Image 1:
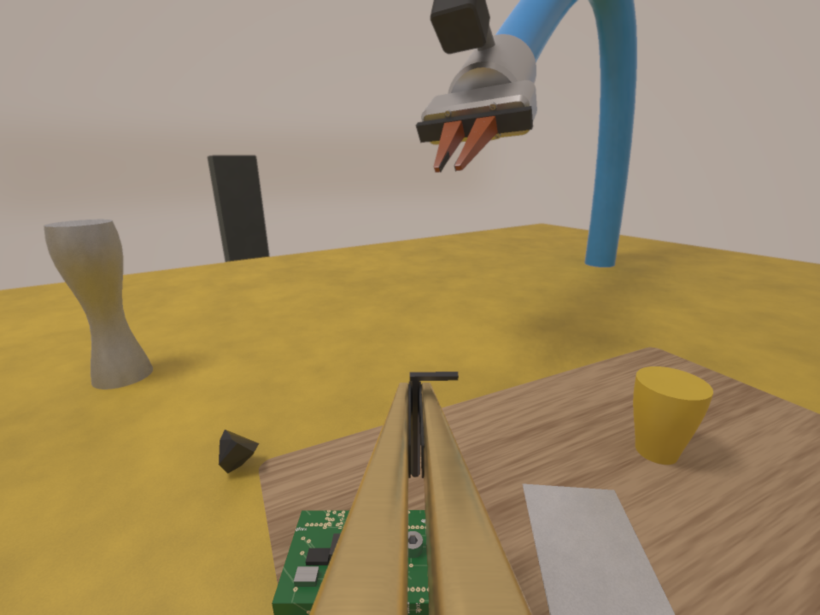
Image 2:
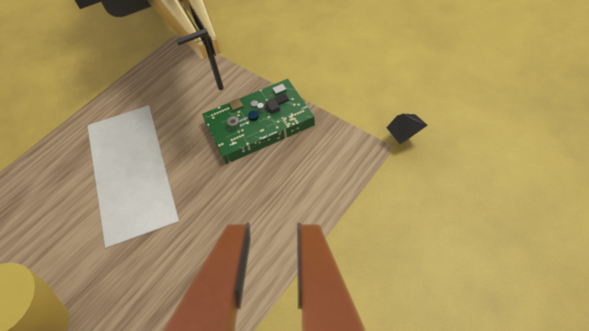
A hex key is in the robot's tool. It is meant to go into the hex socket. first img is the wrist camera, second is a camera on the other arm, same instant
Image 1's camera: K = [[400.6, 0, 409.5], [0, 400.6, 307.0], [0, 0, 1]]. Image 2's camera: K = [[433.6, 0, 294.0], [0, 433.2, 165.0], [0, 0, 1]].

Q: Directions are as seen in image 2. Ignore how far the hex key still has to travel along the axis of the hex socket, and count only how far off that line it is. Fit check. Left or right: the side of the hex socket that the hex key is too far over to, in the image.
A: Left
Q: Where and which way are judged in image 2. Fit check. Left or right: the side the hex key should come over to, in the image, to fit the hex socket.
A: Right
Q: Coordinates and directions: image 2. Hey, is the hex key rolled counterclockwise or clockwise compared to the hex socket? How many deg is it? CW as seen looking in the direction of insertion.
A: Unclear from this view: probably between 23 degrees clockwise and 8 degrees counterclockwise. A closer look or another angle would help.
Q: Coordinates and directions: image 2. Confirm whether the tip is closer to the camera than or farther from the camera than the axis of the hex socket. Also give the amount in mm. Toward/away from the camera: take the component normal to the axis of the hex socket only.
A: Closer, 1.0 mm
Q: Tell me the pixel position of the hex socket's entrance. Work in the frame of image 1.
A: (412, 539)
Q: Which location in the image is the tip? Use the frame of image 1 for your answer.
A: (415, 474)
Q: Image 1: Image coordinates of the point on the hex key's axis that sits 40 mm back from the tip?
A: (414, 383)
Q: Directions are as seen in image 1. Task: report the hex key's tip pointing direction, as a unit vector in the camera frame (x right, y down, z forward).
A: [0.01, 0.94, 0.34]
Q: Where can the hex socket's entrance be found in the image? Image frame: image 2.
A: (232, 120)
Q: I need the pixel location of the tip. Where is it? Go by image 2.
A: (221, 88)
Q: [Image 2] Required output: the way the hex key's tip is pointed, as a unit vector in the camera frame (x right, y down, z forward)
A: [0.07, 0.55, 0.83]
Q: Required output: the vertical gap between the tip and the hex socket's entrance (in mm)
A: 32.8 mm
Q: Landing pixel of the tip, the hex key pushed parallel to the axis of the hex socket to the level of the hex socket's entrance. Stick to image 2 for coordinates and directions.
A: (231, 122)
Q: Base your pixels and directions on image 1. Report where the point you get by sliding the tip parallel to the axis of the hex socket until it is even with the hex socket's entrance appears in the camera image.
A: (415, 538)
